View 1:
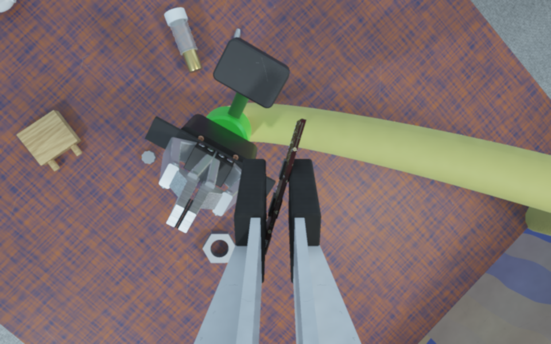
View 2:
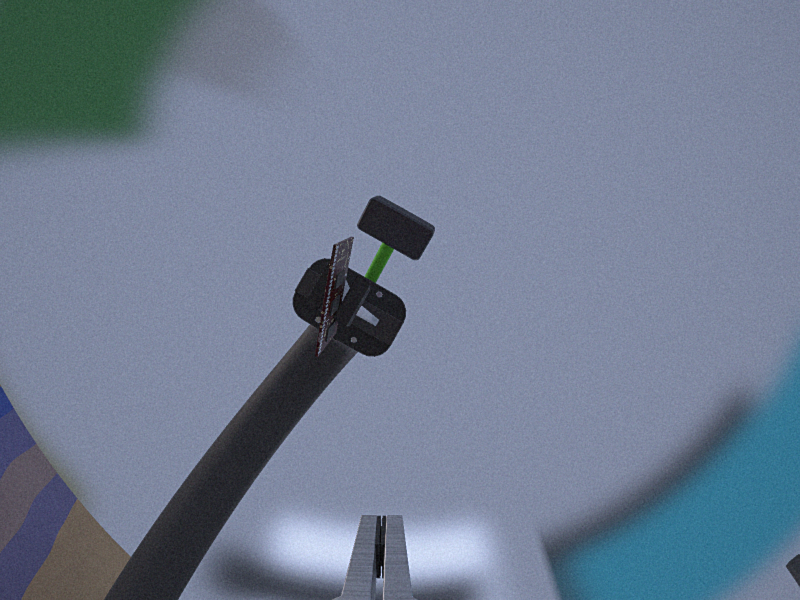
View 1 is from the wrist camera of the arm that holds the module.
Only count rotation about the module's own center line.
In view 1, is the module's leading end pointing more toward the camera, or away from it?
Away
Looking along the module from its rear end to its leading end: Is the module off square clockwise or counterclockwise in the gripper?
Clockwise
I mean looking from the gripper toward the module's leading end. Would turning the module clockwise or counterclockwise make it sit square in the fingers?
Counterclockwise
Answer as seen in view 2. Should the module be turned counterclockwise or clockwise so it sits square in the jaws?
Clockwise
